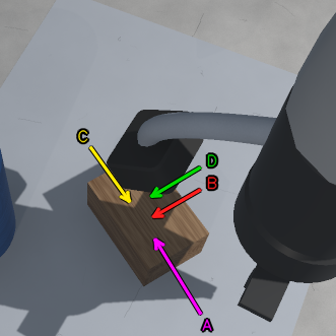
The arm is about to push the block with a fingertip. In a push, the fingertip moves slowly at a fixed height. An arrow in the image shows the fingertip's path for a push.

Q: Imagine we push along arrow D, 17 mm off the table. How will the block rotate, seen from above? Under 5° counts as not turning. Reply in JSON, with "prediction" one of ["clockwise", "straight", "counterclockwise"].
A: {"prediction": "counterclockwise"}

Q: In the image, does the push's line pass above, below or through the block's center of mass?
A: Above it

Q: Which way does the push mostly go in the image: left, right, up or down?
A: left

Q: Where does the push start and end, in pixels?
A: From [199, 167] to [151, 196]
